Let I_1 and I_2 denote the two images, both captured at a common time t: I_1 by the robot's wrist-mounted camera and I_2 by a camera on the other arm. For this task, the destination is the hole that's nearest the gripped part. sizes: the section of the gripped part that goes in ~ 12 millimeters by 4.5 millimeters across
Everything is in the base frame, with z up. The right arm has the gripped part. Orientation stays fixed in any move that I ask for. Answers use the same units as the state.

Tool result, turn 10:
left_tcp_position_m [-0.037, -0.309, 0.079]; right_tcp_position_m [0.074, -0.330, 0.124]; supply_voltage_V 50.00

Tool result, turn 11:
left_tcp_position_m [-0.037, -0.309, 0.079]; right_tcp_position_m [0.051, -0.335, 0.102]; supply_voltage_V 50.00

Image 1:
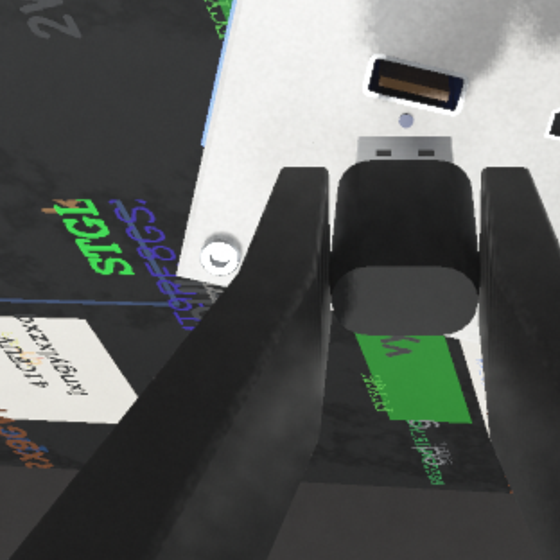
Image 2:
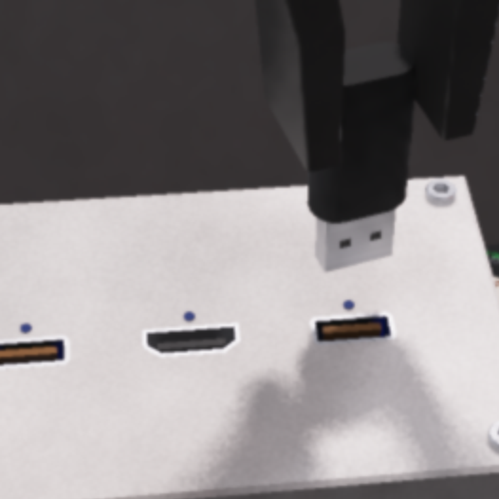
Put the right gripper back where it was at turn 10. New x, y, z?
[0.074, -0.330, 0.124]
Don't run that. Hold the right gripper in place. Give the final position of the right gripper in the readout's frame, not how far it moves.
[0.051, -0.335, 0.102]
